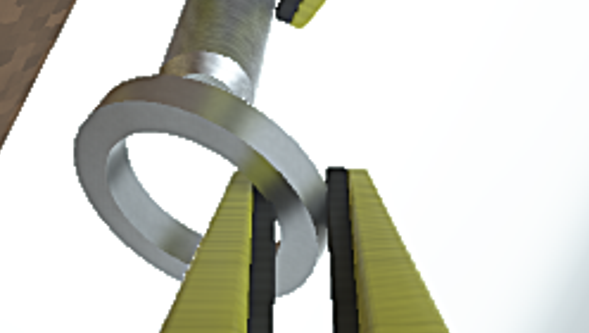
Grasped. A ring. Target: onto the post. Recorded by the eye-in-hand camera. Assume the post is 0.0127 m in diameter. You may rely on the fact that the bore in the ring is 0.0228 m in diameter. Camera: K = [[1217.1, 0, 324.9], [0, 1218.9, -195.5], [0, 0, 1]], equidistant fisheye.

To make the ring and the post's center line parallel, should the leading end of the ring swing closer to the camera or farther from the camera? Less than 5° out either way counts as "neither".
Farther
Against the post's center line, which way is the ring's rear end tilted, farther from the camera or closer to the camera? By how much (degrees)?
Farther, 18°
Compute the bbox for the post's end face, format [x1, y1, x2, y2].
[166, 73, 236, 135]
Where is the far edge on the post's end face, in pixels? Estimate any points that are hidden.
(193, 134)
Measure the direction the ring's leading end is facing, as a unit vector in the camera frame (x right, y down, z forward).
[0.38, -0.45, 0.80]
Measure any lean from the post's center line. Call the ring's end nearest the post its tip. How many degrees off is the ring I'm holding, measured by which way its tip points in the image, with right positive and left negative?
16°
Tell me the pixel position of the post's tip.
(201, 105)
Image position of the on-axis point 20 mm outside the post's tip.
(175, 195)
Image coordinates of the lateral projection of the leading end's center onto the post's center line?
(193, 132)
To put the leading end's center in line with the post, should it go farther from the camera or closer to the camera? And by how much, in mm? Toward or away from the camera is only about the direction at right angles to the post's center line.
Closer, 6 mm
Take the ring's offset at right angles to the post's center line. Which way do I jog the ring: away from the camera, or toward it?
toward
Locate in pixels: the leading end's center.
(210, 178)
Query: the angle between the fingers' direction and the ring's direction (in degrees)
28°
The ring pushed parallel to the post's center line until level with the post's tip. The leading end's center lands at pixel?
(217, 149)
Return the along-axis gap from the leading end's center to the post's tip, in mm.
7 mm
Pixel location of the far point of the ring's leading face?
(200, 255)
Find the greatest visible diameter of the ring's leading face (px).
269 px
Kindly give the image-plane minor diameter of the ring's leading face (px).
157 px
